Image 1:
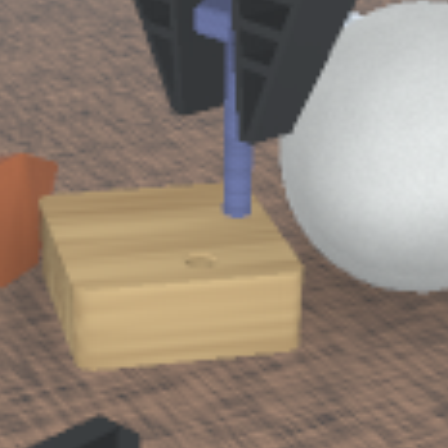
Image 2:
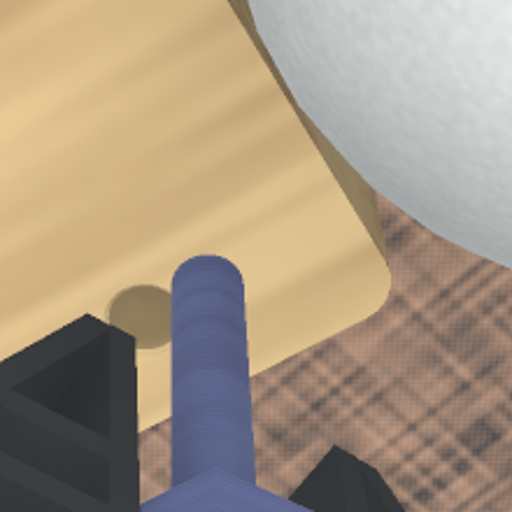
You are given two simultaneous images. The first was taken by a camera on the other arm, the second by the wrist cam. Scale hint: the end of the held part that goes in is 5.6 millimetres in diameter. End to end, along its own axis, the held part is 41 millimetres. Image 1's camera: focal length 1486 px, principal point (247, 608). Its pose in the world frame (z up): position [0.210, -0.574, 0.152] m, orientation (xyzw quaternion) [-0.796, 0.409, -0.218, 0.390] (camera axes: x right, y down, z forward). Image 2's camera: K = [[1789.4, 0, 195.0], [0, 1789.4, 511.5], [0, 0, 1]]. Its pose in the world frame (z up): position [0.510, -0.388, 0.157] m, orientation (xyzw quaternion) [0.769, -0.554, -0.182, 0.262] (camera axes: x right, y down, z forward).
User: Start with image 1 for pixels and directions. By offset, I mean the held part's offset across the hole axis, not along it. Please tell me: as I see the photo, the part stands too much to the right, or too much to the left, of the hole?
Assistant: Too much to the right
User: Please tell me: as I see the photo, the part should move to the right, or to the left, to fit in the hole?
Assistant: To the left
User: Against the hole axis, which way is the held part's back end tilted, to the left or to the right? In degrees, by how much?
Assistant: 0°
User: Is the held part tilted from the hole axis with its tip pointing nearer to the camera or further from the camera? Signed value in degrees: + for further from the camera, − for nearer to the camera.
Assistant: 0
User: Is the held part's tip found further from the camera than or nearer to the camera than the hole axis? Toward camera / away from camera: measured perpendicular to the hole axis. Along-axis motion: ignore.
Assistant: Further
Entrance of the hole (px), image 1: (201, 261)
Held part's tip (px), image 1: (236, 212)
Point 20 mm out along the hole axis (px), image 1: (201, 164)
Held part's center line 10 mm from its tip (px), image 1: (237, 163)
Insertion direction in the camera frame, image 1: [-0.03, 0.80, 0.60]
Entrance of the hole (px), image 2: (145, 320)
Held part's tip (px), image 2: (207, 286)
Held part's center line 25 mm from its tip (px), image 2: (213, 478)
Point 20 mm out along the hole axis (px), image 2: (142, 461)
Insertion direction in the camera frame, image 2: [-0.01, -0.60, 0.80]
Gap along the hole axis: 8 mm
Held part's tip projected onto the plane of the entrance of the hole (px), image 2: (205, 236)
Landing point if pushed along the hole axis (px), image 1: (235, 249)
